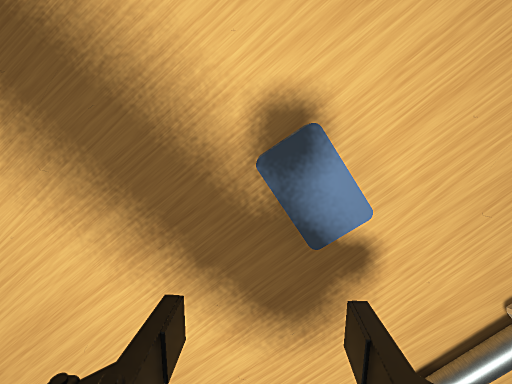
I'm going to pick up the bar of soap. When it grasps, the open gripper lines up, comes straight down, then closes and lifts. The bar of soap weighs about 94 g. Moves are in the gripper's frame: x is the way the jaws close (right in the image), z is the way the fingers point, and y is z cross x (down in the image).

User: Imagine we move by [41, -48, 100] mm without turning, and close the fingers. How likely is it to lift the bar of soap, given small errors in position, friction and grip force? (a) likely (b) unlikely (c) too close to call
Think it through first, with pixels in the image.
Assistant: Open fingertips: [271, 183] and [368, 185]
Their height above the table: 16 mm
Way in: a finger hits the bar of soap at [270, 189].
Answer: b

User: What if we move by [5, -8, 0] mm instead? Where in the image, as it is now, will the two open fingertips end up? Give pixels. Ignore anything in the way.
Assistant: [195, 303] and [357, 309]

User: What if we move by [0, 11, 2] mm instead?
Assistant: [187, 335] and [342, 341]

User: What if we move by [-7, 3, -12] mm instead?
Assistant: [162, 340] and [336, 347]

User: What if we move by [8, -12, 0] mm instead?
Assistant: [201, 295] and [365, 301]
